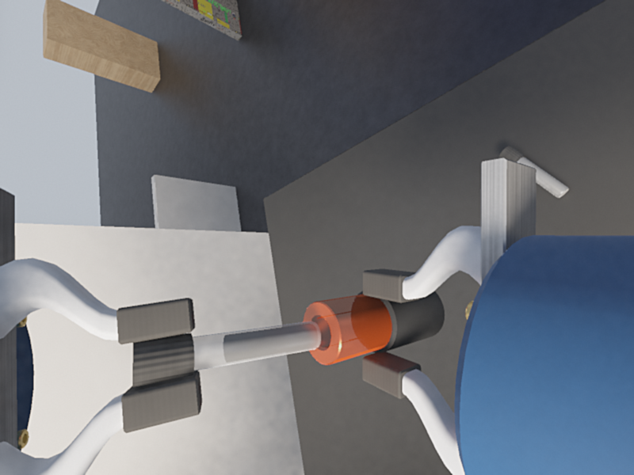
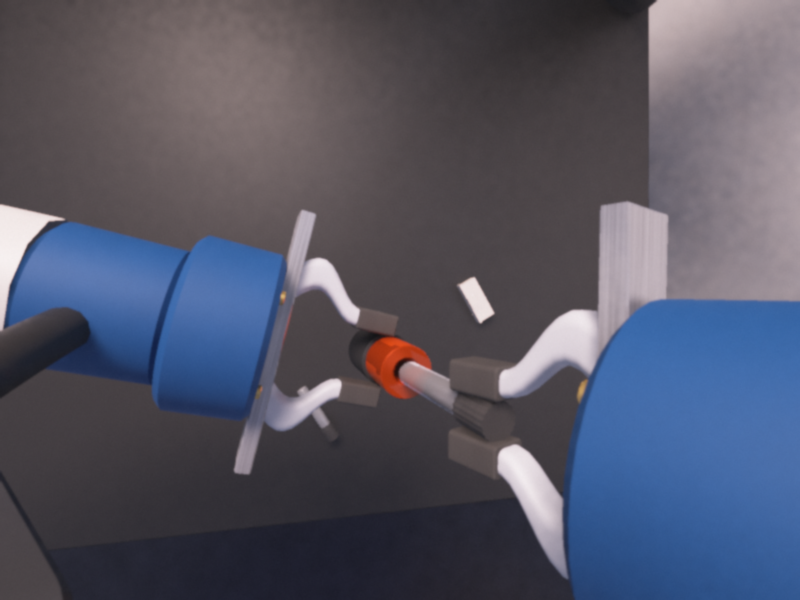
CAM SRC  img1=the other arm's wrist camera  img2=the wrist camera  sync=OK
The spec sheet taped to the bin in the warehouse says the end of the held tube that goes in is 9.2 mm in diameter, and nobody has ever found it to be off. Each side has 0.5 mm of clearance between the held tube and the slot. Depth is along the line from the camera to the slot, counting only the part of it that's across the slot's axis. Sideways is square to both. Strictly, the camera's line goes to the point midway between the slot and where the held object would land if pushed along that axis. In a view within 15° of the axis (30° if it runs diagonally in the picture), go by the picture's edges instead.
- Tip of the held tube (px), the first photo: (315, 334)
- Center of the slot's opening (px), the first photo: (320, 332)
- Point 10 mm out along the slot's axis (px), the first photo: (295, 338)
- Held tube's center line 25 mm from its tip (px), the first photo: (241, 346)
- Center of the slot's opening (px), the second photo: (407, 372)
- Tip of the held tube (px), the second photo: (408, 373)
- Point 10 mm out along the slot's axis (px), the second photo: (416, 378)
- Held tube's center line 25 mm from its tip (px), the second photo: (443, 391)
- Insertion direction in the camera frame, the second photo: [-0.32, -0.04, 0.95]
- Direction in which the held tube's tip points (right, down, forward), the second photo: [-0.43, -0.09, 0.90]
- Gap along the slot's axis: 2.2 mm
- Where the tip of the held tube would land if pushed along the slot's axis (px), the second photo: (407, 371)
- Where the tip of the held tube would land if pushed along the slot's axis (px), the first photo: (320, 333)
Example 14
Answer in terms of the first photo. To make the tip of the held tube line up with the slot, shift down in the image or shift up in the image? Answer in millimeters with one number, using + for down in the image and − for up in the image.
-0.2
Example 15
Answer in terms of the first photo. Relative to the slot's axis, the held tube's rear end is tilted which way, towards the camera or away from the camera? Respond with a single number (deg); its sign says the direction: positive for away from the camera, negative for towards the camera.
7.1
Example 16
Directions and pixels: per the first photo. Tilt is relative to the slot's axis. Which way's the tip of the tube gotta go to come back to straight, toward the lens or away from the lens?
Away
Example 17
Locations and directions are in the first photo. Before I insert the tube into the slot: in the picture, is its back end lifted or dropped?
Lifted
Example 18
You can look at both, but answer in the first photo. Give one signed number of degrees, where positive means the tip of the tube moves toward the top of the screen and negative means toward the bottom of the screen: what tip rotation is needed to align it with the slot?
3.5
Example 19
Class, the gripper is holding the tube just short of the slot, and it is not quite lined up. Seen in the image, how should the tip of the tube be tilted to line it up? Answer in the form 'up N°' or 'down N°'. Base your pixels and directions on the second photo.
down 2.7°
